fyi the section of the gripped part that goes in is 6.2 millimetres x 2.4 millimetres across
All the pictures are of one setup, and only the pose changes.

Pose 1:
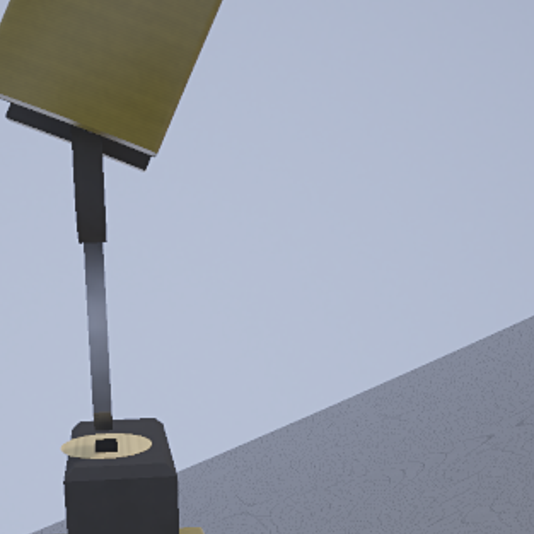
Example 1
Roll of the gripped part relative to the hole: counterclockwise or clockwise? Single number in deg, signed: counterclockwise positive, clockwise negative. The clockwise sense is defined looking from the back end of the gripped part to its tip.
0.0
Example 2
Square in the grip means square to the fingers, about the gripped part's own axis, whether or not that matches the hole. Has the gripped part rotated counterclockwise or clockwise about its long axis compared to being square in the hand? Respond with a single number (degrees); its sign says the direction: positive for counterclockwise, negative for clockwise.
0.0
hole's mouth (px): [106, 445]

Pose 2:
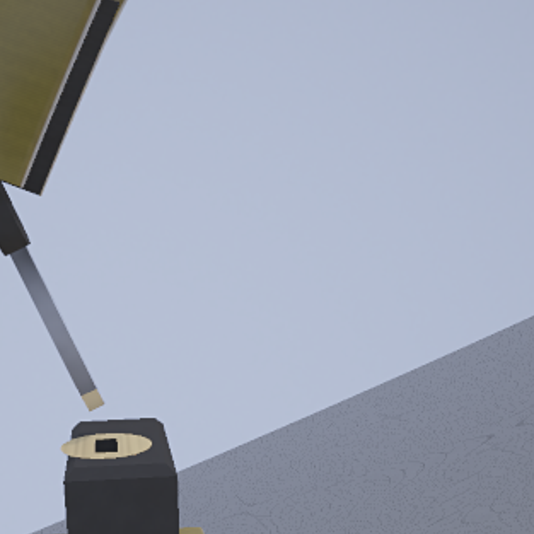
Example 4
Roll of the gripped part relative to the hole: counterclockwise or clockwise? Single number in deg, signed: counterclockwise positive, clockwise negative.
+3.9
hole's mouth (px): [106, 445]

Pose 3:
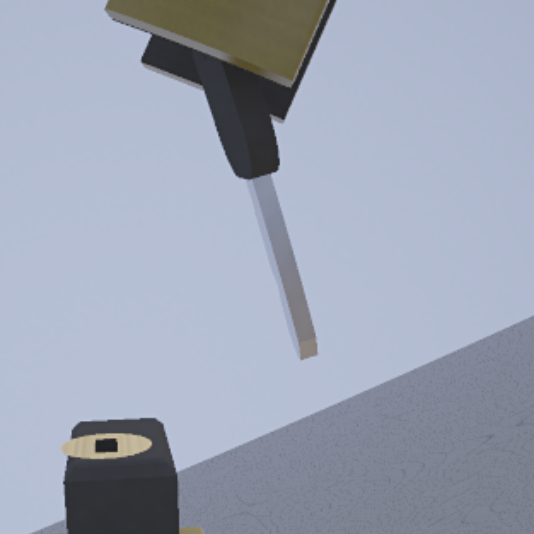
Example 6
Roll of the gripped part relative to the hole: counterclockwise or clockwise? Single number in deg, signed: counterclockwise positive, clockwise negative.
-1.5
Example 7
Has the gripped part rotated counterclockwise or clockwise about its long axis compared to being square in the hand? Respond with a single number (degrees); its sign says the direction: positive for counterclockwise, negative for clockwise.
+7.8
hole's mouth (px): [106, 445]

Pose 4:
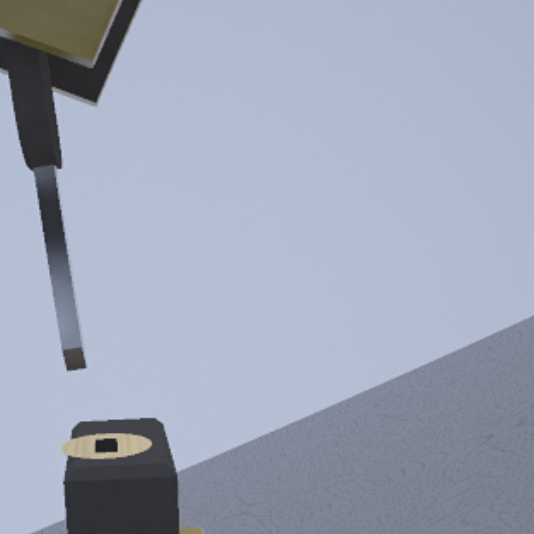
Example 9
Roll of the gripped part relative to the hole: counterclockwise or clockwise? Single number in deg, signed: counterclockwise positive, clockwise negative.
0.0
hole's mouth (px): [106, 445]
